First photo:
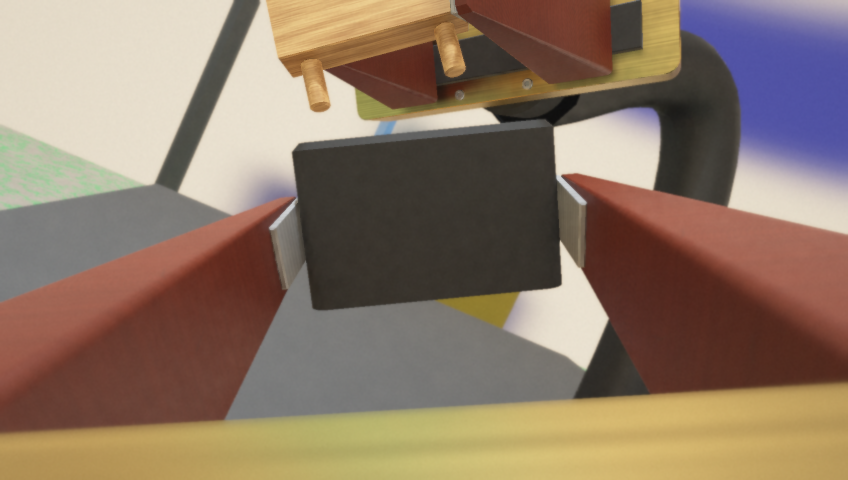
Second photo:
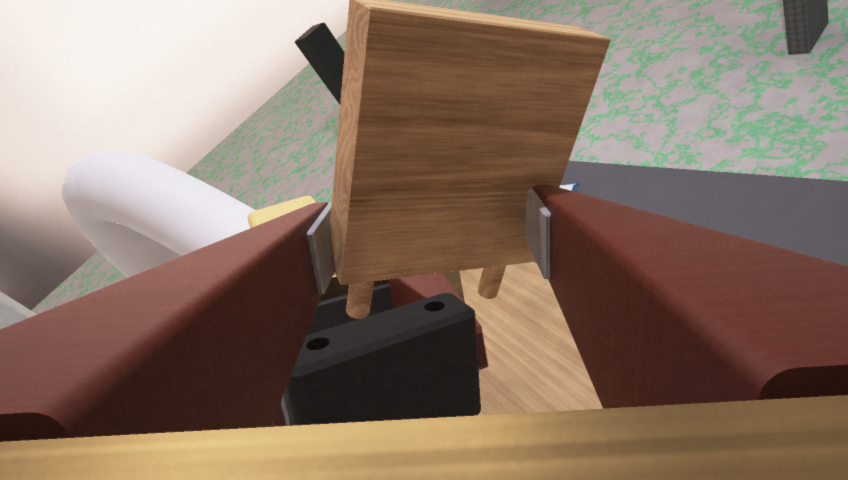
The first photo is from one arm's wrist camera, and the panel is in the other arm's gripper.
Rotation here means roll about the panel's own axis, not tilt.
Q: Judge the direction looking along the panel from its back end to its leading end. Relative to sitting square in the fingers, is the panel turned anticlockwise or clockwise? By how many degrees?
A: 24.4° anticlockwise
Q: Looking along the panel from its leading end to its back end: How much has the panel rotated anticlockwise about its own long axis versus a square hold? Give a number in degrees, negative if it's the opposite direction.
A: -24.4
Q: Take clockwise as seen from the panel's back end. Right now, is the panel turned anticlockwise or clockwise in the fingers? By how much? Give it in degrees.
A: 24.4° anticlockwise
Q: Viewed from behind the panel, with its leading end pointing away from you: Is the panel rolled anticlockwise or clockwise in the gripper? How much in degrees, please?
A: 24.4° anticlockwise
